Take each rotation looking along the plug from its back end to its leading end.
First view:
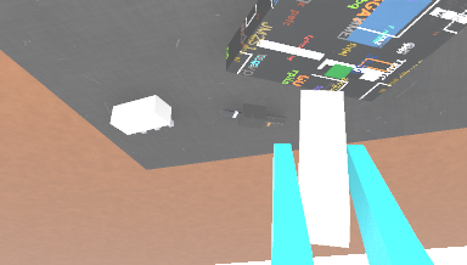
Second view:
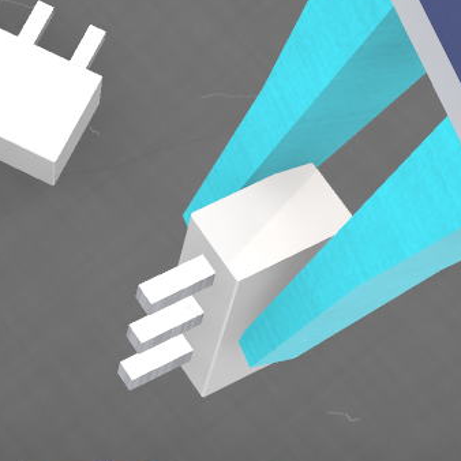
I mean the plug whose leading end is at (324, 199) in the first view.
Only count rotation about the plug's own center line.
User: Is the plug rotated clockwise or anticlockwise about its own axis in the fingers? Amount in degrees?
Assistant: clockwise, 8°
